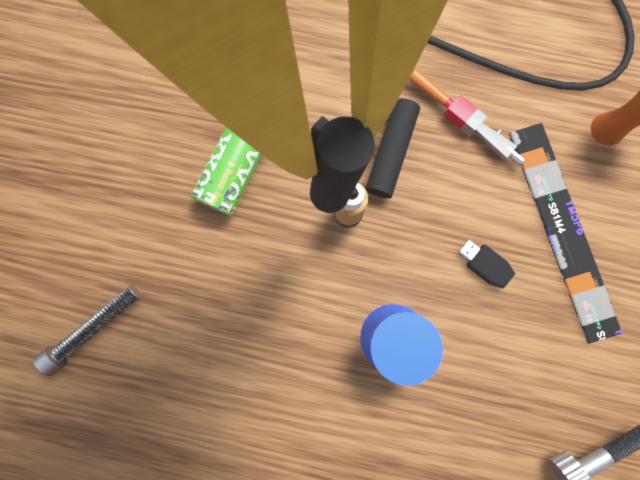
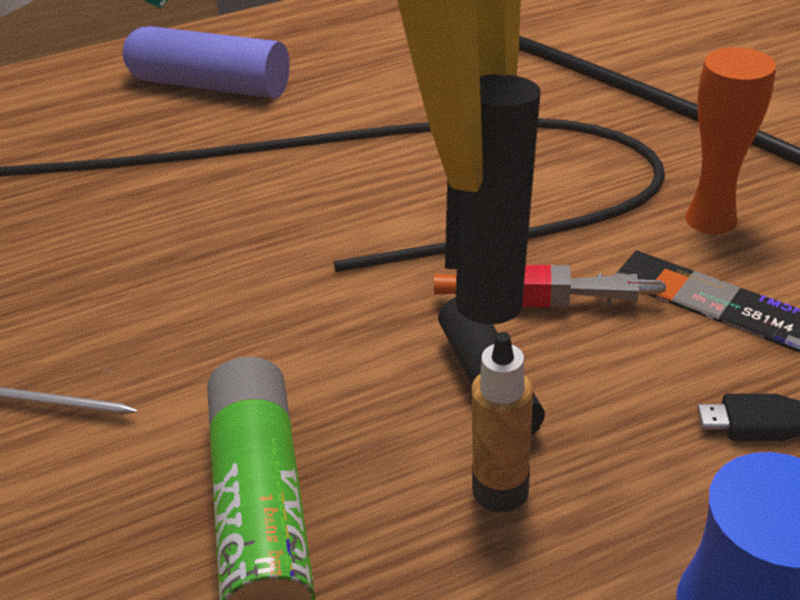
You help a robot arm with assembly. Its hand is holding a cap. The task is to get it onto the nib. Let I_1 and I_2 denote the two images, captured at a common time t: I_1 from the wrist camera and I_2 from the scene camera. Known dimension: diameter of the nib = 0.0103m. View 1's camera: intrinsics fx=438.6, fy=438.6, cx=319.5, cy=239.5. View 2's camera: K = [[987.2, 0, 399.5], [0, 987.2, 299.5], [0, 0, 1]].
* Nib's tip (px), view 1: (353, 189)
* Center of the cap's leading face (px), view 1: (329, 193)
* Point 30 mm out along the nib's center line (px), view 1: (357, 167)
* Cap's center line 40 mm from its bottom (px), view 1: (343, 152)
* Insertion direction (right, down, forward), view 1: [0.03, 0.11, 0.99]
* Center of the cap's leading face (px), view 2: (488, 305)
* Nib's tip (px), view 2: (503, 336)
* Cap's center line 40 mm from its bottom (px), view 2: (499, 122)
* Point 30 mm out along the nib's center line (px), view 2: (504, 226)
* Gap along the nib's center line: 18 mm
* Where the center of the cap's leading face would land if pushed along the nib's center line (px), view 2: (488, 367)
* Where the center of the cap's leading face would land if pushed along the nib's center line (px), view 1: (329, 203)
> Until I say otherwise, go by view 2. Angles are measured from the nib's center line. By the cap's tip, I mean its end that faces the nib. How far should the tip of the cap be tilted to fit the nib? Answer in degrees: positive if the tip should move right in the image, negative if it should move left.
+3°
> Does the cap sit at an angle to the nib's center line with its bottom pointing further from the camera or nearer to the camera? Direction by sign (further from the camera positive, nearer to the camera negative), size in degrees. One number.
-5
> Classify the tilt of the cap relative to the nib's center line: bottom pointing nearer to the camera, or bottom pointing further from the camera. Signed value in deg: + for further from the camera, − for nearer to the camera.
-5
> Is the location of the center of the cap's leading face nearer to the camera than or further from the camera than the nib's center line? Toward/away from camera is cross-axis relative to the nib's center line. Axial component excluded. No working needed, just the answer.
Nearer
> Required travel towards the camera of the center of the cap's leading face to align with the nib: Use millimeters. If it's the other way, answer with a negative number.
-10
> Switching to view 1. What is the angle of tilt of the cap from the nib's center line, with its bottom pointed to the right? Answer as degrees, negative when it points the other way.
-5
